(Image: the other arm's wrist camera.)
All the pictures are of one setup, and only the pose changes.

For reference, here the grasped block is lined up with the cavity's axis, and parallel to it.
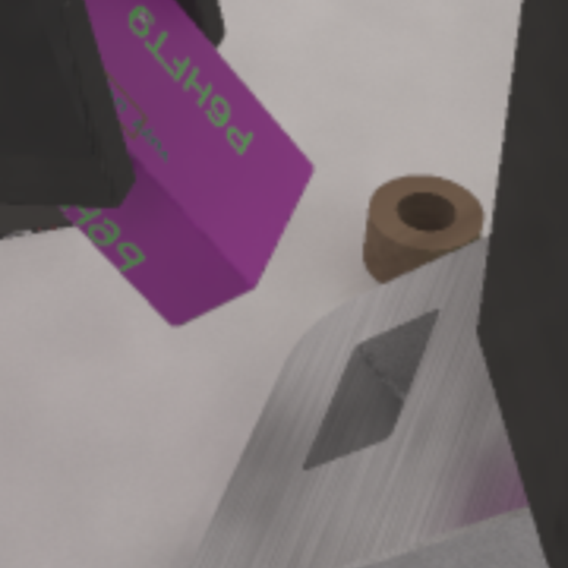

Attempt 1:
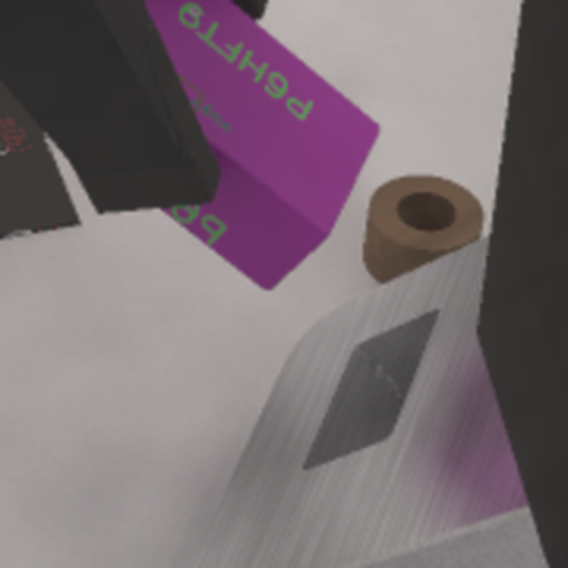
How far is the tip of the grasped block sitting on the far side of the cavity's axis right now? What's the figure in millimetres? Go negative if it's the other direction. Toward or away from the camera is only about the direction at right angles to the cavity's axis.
+16
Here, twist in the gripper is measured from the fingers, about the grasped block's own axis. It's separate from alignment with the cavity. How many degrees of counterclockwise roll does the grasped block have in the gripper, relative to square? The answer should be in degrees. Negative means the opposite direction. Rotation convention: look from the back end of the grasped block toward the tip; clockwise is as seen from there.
+2
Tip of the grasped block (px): (326, 210)
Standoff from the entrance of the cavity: 20 mm

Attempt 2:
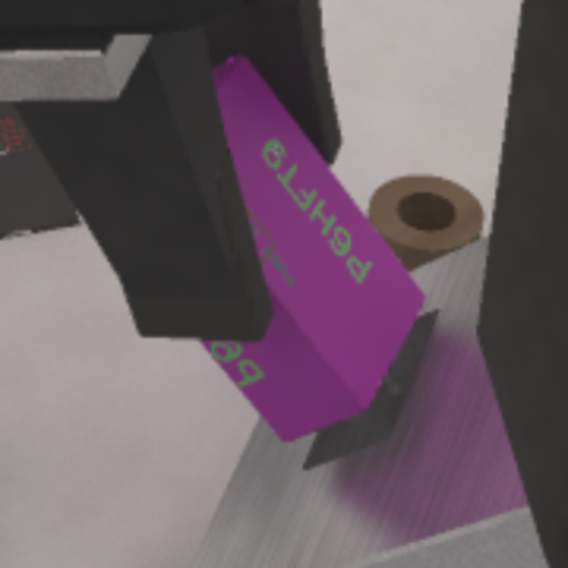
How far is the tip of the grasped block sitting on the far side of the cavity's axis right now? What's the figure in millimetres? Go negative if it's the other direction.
0
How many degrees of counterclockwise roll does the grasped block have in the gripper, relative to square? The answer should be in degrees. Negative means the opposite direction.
0
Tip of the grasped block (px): (357, 371)
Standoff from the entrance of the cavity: 4 mm

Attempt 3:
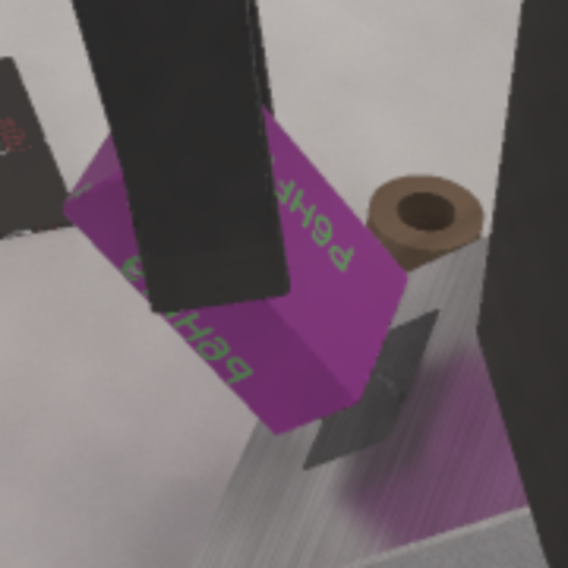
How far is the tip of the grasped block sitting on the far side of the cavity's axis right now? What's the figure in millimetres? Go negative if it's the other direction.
0
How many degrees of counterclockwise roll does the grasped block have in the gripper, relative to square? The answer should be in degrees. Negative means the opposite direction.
-25
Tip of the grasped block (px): (344, 357)
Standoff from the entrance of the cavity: 7 mm

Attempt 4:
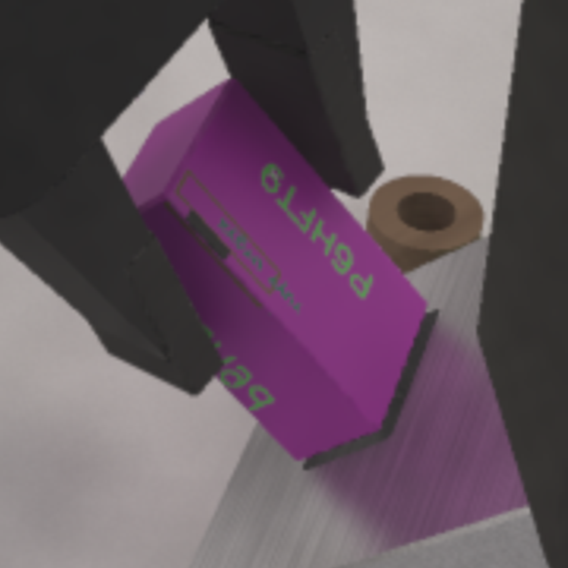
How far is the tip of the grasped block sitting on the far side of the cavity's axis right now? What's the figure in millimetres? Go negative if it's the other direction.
0
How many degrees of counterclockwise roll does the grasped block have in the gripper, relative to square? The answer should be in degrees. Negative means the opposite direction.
+27
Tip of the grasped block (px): (364, 383)
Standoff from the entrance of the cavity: 1 mm

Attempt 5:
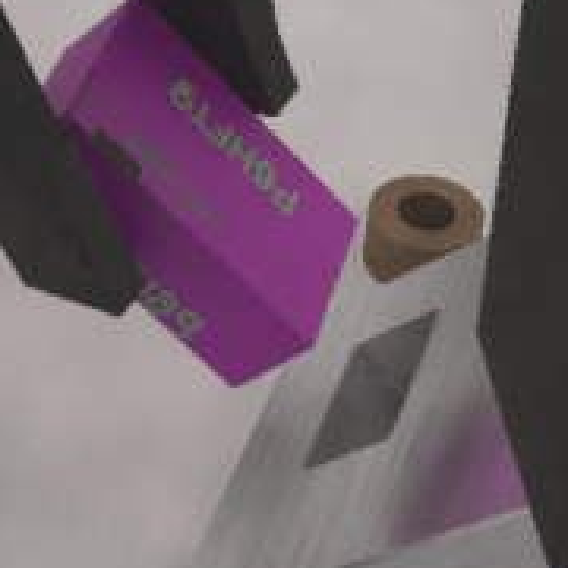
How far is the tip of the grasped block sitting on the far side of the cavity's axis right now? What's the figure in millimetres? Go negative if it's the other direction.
0
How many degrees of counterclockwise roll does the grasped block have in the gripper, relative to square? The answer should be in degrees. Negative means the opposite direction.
+22
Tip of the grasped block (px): (298, 305)
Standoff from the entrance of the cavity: 18 mm

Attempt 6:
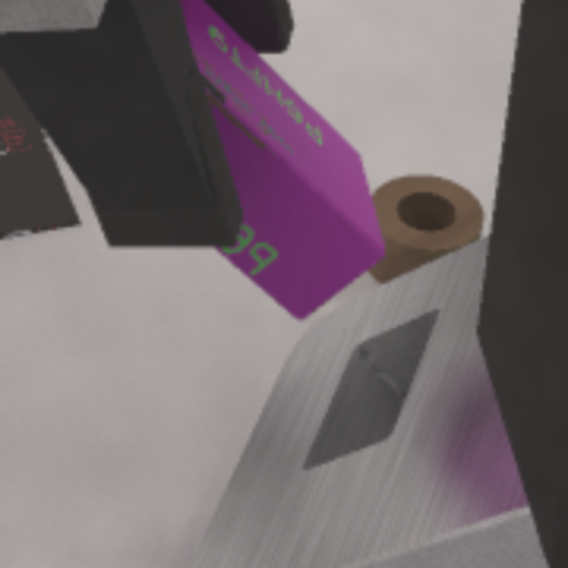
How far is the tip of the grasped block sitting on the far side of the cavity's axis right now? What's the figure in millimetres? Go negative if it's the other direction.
+11
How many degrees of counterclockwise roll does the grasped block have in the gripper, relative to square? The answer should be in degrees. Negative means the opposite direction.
+22
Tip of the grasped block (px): (332, 237)
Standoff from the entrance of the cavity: 18 mm

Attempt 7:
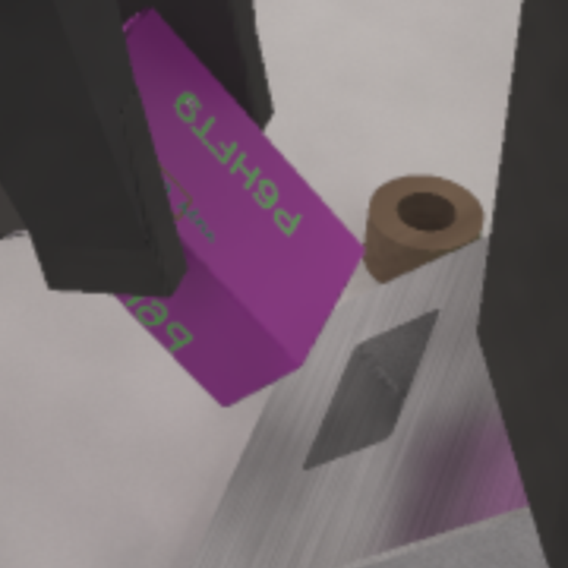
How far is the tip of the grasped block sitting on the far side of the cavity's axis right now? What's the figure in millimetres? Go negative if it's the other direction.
-5
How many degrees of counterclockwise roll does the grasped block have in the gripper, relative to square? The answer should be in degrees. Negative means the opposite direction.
0
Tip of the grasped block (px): (297, 329)
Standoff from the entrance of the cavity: 17 mm
